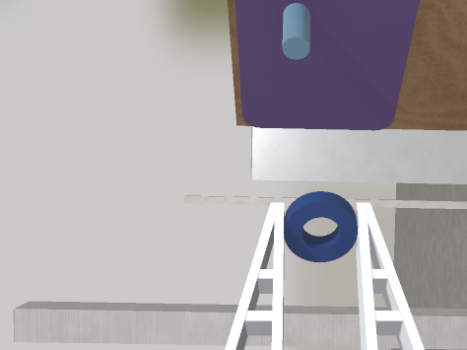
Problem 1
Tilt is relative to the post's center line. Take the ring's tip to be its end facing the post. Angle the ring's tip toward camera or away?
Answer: toward

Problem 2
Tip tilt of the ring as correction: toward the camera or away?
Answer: As correction, the tip should be tilted 20° toward the camera.

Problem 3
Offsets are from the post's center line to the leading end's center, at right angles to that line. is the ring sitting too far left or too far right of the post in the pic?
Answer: too far right
